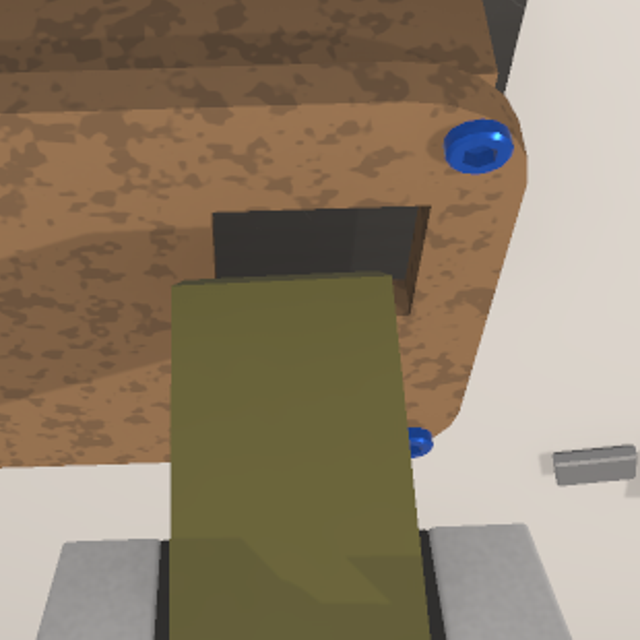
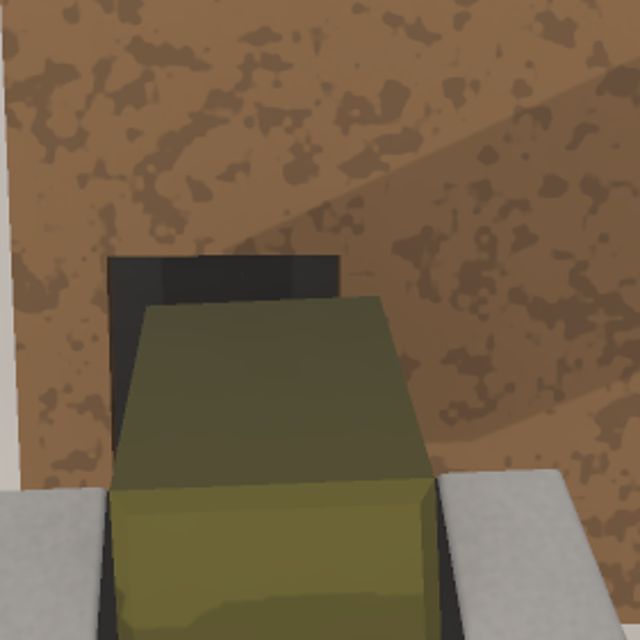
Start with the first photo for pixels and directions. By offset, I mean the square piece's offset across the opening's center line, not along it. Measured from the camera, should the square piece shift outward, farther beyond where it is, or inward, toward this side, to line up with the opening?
Outward
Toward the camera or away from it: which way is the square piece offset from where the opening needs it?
Toward
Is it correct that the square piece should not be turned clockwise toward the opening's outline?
No
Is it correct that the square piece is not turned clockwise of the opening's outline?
Yes
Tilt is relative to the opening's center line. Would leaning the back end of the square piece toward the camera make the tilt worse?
No
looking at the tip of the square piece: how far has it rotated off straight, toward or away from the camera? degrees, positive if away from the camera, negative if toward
-5°
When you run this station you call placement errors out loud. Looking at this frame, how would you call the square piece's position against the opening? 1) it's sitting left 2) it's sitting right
1
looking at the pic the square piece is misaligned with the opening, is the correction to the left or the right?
to the right
